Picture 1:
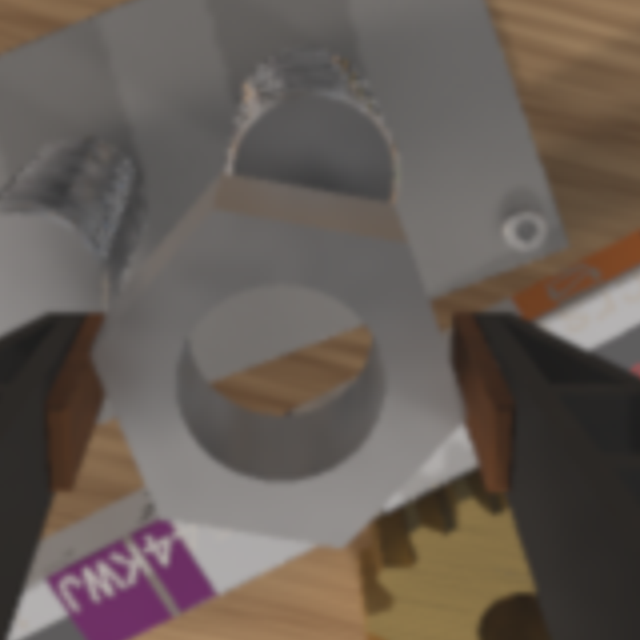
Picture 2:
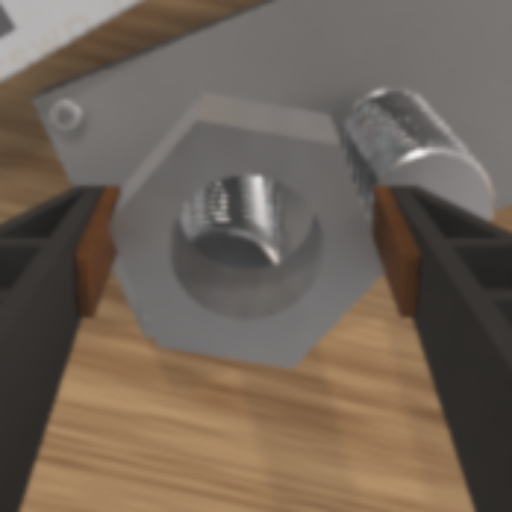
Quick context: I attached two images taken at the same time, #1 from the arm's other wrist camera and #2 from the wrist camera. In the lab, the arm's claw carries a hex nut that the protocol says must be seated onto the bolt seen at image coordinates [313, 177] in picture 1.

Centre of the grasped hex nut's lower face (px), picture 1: [280, 329]
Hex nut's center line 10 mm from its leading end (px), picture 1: [280, 360]
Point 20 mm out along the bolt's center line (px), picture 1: [318, 220]
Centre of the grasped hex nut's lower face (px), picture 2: [246, 206]
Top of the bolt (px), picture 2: [224, 285]
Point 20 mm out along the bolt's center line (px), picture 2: [220, 345]
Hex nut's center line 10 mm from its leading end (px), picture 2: [246, 230]
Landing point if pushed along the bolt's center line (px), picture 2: [246, 193]
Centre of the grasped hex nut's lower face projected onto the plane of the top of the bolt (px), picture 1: [280, 311]
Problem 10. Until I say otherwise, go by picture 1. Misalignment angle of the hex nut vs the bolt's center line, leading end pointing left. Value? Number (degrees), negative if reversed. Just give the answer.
0
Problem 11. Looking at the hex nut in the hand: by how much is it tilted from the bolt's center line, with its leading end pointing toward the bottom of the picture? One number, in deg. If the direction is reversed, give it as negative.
0
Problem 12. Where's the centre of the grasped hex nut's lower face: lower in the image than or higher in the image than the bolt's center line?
Lower
